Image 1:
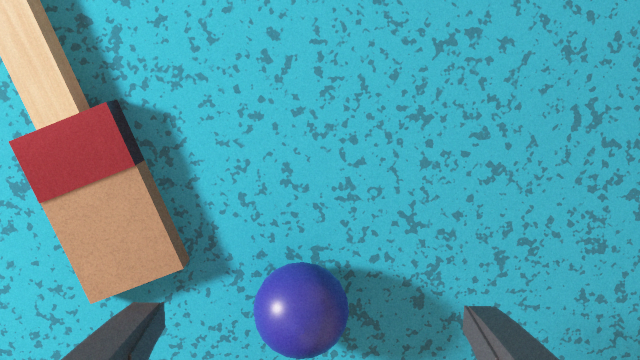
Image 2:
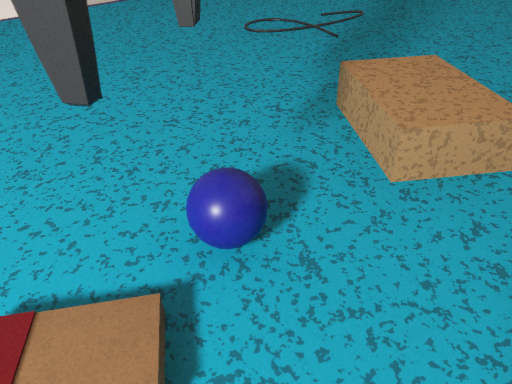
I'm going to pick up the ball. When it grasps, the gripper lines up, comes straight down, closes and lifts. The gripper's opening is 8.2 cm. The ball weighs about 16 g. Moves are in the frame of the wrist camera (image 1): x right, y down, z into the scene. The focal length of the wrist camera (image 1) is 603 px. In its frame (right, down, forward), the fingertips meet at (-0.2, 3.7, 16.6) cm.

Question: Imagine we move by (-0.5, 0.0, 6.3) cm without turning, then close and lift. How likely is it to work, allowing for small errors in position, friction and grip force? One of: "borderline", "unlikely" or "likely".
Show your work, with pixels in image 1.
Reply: Open fingertips: (193, 276) and (410, 278)
Their height above the table: 2.4 cm
Way in: clear.
The fingers overlap it by 0.9 cm from their tips.
They meet a corner or a slope.
That's too steep for friction to hold.
Answer: unlikely
